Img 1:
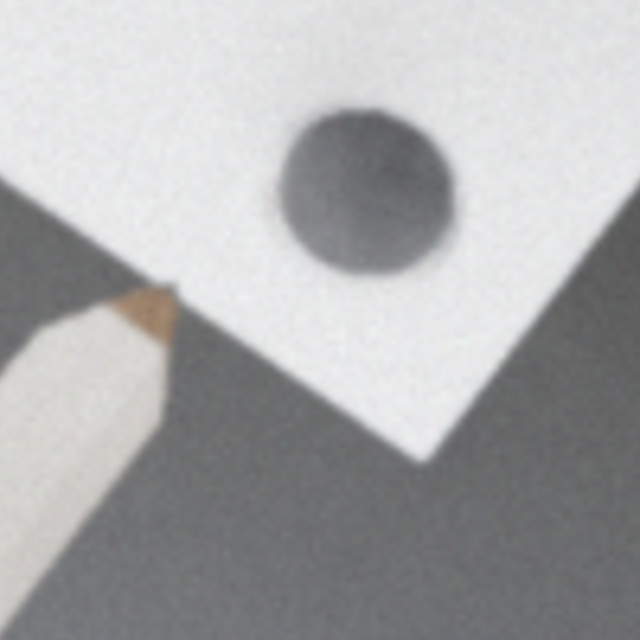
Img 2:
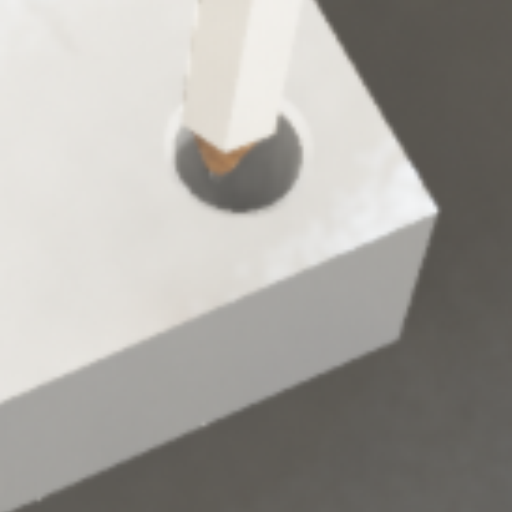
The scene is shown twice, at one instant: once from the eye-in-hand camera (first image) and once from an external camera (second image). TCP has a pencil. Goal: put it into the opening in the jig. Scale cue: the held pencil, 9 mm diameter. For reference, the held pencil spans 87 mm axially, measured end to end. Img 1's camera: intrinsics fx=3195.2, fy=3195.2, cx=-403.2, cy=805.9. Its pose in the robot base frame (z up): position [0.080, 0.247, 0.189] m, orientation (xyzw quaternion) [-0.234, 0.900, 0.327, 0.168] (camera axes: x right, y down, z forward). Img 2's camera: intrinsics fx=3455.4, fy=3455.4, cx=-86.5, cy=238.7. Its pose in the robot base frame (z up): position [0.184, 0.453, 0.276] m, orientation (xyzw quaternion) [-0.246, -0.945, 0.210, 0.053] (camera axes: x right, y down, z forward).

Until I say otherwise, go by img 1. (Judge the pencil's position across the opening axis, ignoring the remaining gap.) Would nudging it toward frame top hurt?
No
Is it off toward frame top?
No
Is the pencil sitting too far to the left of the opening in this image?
Yes
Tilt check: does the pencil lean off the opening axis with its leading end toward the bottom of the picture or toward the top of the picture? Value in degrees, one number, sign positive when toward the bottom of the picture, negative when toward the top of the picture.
-0.1
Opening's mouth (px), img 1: [361, 200]
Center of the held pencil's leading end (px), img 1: [173, 285]
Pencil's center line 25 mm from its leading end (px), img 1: [37, 453]
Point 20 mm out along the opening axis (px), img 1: [268, 322]
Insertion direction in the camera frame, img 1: [0.46, -0.51, 0.73]
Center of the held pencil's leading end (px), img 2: [216, 177]
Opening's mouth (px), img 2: [238, 149]
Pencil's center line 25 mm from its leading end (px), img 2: [241, 40]
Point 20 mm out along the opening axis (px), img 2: [257, 45]
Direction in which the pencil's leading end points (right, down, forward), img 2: [0.00, 0.43, 0.91]
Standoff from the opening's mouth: 1.2 cm
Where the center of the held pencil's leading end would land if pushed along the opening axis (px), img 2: [206, 233]
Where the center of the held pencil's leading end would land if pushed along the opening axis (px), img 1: [229, 217]
